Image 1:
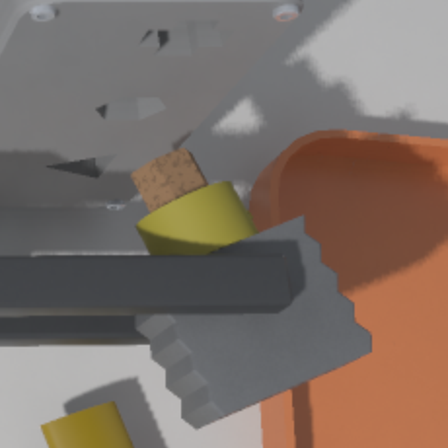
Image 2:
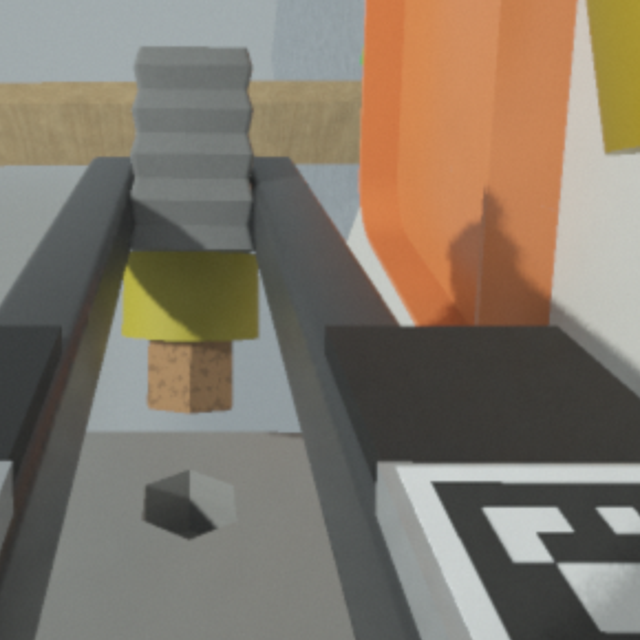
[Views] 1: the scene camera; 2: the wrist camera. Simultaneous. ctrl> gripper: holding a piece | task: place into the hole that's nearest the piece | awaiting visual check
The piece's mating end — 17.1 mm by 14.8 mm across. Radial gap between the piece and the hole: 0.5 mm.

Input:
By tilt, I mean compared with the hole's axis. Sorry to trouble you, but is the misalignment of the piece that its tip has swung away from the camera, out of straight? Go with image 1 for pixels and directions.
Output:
No

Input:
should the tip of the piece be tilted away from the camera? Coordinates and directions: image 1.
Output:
yes

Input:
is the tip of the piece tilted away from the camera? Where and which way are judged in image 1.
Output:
no

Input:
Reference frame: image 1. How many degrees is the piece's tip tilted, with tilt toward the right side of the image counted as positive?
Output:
-19°

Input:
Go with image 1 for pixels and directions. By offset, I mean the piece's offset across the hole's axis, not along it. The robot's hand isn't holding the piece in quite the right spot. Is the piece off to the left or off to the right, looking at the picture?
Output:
It's off to the right.

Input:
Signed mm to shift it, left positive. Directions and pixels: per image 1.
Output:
5.1 mm

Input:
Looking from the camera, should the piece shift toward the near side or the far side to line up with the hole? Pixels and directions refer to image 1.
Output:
Near side
